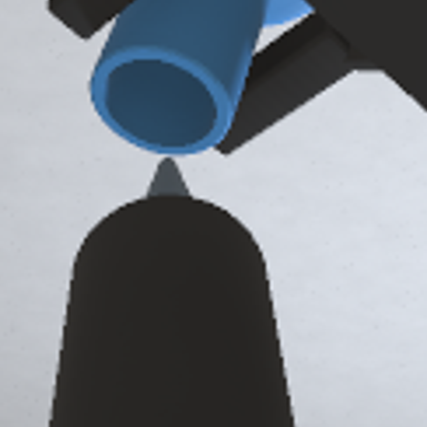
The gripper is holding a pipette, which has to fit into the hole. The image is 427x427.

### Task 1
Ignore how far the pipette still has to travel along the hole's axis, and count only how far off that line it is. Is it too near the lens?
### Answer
Yes
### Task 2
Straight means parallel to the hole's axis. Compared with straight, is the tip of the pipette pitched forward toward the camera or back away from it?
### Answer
The tip is pitched back away from the camera.
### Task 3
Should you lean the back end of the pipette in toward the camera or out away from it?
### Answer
away
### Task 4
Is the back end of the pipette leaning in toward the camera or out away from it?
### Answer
toward
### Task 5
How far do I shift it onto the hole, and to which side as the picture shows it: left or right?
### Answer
3.8 mm to the left
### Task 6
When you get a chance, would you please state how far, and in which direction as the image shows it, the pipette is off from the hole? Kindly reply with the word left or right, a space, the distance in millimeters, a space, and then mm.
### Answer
right 3.8 mm
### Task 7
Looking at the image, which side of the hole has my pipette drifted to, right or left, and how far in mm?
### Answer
Right, 3.8 mm
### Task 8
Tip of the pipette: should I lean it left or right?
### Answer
Right.
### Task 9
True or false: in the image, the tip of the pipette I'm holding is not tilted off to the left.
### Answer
False
